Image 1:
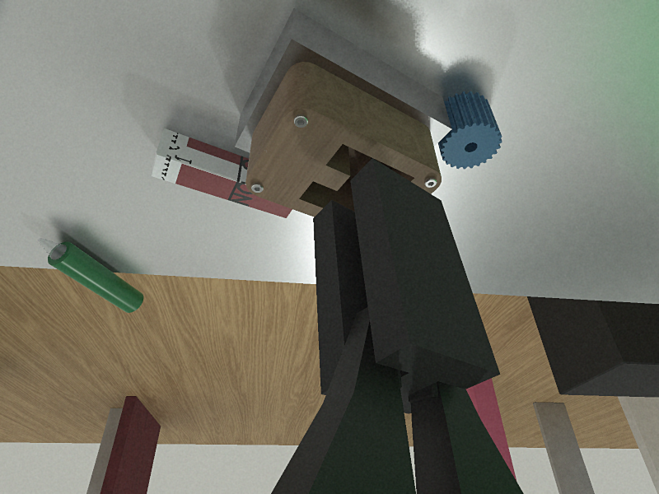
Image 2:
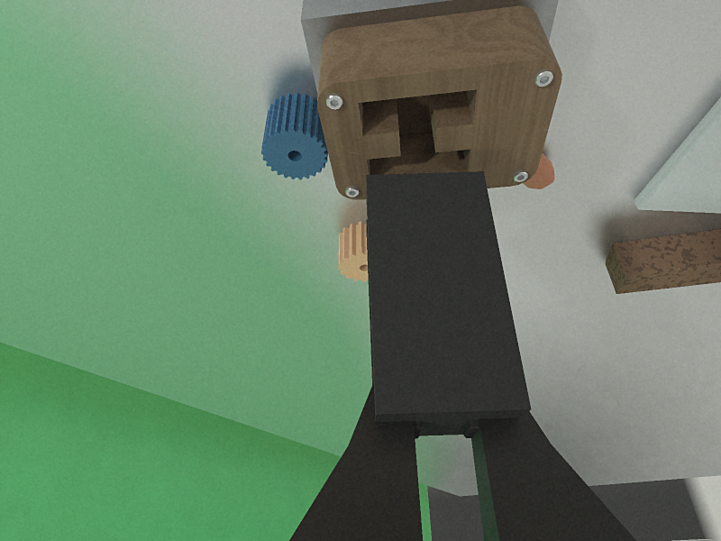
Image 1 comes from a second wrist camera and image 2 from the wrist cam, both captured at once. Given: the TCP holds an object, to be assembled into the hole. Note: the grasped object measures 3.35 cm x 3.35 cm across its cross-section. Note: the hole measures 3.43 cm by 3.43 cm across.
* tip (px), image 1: [376, 209]
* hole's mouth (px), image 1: [355, 188]
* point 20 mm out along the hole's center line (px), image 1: [358, 226]
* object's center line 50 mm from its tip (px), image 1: [399, 330]
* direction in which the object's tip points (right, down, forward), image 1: [-0.06, -0.76, 0.65]
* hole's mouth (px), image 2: [417, 142]
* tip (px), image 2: [419, 208]
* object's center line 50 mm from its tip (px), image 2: [435, 361]
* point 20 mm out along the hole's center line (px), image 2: [423, 188]
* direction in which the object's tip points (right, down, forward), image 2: [-0.03, -0.88, 0.47]
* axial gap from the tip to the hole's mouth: 0.0186 m
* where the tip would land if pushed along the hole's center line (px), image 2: [414, 166]
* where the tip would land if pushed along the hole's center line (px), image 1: [372, 173]

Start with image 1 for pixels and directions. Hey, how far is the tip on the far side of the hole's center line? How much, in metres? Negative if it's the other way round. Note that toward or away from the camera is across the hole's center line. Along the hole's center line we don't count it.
-0.0074

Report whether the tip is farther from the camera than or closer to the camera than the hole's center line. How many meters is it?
closer, 0.0074 m

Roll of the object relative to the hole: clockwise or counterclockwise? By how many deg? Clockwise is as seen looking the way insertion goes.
clockwise, 6°

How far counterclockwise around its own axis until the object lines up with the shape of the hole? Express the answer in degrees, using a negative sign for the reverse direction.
6

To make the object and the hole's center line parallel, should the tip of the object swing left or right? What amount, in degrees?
right, 3°

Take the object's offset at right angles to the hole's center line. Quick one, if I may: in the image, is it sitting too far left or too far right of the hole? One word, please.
right

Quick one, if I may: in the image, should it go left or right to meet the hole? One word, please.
left

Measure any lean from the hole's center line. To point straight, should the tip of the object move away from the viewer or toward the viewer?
toward
